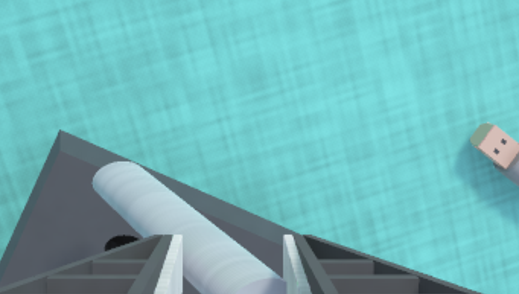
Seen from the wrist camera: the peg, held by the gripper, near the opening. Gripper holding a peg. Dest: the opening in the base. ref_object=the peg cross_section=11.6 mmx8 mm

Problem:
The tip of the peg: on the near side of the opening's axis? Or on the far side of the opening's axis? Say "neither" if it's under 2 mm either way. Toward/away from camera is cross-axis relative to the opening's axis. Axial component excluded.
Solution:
near side

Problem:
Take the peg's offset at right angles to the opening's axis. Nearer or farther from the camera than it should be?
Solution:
nearer

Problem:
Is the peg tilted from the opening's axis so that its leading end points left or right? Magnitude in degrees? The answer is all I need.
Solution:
left, 14.7 degrees

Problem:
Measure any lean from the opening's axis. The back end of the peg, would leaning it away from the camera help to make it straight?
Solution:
No

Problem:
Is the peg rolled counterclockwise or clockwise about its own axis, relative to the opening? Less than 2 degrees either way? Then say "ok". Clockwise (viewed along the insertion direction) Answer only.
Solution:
counterclockwise
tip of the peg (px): (119, 179)
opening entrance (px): (128, 253)
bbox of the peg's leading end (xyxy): [92, 161, 144, 198]
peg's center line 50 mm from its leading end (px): (234, 280)
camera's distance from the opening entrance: 20.5 cm
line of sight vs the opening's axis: 18.8 degrees
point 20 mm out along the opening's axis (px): (136, 281)
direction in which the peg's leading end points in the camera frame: [-0.48, -0.32, 0.82]
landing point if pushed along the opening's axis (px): (110, 153)
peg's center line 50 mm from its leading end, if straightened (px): (142, 255)
